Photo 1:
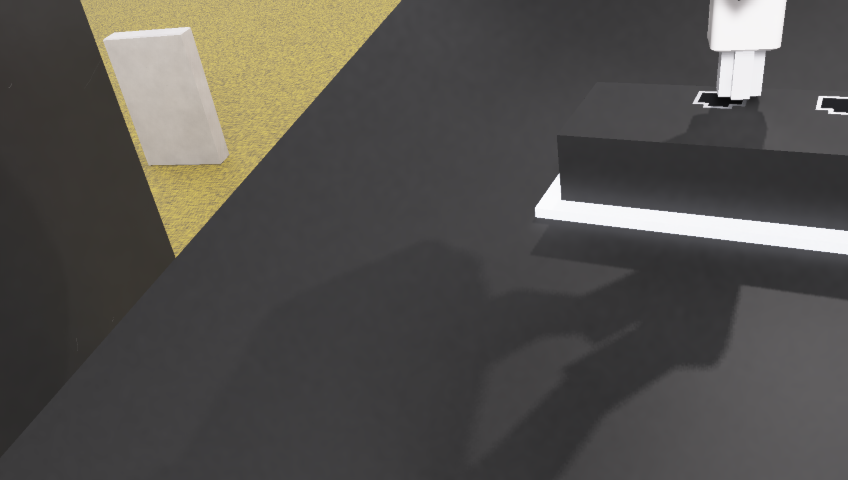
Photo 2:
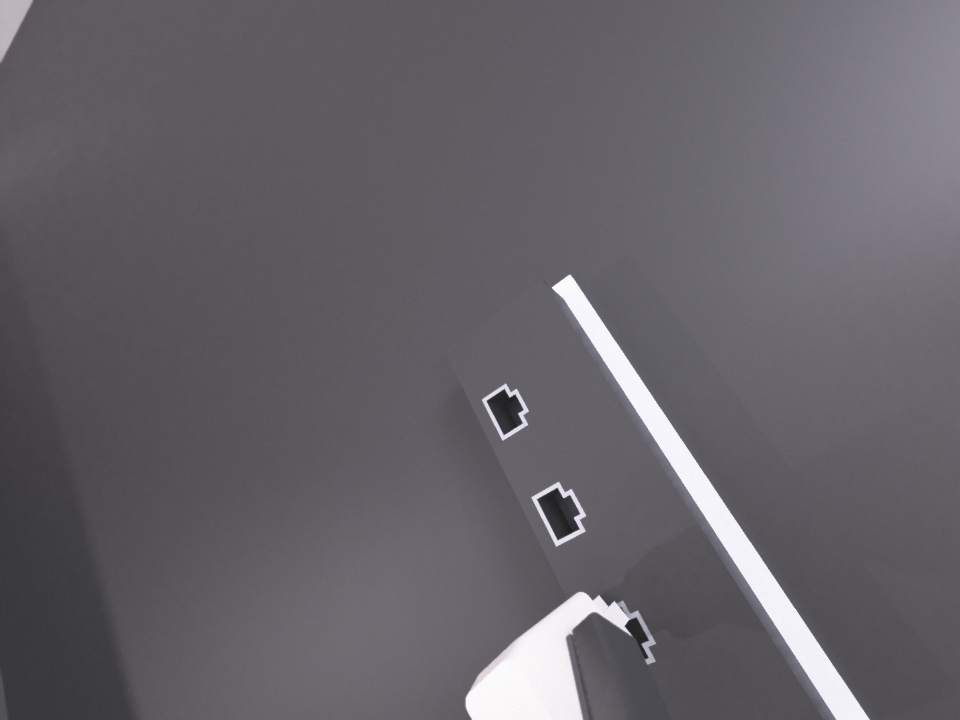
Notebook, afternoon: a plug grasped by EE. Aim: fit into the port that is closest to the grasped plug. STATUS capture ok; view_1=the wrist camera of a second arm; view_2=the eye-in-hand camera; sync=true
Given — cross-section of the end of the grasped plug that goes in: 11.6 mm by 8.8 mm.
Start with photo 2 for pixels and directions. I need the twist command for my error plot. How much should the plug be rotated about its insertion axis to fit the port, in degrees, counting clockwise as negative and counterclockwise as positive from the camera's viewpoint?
-15°
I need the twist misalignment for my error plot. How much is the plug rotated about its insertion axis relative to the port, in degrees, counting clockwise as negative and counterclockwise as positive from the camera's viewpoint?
15°
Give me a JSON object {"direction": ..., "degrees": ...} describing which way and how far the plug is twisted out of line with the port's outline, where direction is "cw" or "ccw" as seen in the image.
{"direction": "ccw", "degrees": 15}
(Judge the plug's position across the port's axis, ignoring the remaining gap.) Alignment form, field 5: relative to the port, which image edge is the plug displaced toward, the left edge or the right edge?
Left edge
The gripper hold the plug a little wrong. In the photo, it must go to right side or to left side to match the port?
Right side
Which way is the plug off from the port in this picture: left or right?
left
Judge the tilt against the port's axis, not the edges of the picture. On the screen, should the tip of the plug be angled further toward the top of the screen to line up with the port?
Yes
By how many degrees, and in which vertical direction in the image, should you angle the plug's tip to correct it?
2° up
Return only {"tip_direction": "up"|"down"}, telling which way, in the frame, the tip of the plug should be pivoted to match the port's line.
{"tip_direction": "up"}
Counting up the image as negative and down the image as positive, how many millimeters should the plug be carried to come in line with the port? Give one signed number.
+3 mm
